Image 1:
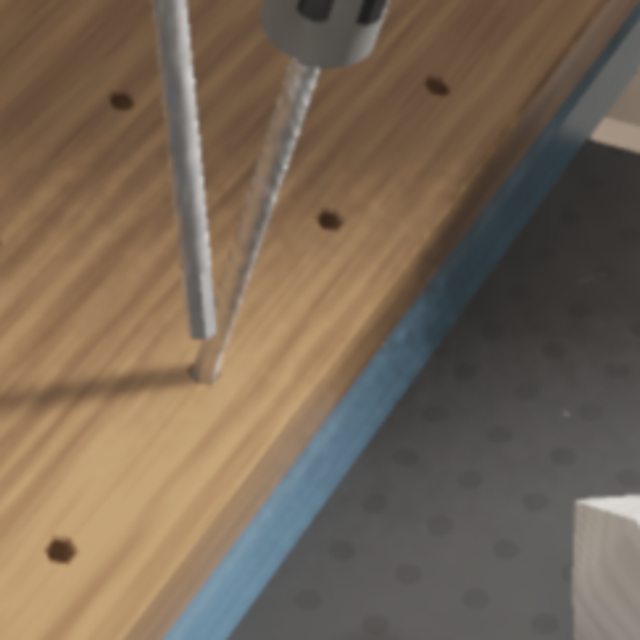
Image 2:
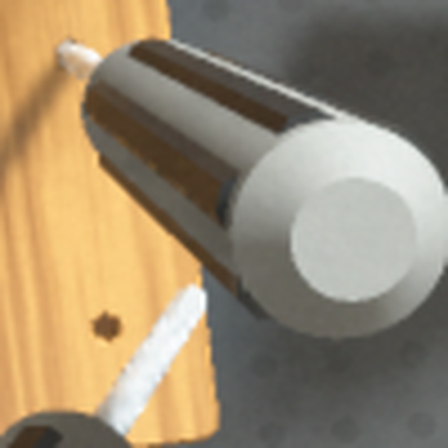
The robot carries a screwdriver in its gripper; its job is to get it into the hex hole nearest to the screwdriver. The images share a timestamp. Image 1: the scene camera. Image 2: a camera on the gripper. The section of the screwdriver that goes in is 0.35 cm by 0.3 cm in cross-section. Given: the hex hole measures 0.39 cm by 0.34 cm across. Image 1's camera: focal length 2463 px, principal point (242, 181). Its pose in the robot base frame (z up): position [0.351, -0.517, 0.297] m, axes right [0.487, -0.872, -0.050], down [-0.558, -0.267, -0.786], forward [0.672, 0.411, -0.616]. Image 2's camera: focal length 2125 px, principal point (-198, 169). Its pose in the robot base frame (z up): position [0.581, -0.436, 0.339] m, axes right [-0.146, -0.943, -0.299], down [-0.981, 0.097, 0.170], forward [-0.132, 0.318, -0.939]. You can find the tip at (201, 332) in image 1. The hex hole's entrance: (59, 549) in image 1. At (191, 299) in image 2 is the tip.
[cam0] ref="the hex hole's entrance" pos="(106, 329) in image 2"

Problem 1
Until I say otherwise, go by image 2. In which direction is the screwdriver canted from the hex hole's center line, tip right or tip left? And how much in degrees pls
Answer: right, 18°

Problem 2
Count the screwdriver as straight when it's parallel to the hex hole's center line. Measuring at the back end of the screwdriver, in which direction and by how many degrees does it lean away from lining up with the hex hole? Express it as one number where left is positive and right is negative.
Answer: +18°

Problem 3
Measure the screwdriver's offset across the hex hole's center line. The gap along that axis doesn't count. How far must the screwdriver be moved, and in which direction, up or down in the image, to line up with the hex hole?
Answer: 11.3 mm down

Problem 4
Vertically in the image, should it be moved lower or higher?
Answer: Lower

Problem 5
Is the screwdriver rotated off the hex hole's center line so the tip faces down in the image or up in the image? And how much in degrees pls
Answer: up, 2°

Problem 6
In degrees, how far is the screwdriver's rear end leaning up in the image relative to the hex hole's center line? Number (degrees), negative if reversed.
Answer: -2

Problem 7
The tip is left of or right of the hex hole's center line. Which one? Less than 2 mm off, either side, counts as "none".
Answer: right

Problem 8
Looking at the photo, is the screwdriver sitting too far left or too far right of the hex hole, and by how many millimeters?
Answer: Too far right, 4.0 mm
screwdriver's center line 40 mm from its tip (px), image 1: (173, 45)
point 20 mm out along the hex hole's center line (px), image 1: (86, 454)
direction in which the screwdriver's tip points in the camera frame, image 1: [0.06, 0.79, 0.60]
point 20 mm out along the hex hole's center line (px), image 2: (129, 364)
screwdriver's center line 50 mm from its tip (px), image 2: (108, 425)
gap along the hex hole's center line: 0.0372 m
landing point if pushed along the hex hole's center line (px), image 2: (139, 243)
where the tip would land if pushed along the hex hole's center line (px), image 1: (142, 517)

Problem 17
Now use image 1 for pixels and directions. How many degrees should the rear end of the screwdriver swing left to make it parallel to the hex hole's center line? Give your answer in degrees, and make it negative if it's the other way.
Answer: -17

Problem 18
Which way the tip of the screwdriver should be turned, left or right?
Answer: It should be turned to the left.

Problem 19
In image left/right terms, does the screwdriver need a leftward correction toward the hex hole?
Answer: Yes

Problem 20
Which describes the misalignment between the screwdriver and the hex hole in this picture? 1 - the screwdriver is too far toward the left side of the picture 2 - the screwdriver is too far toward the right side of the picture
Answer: 2
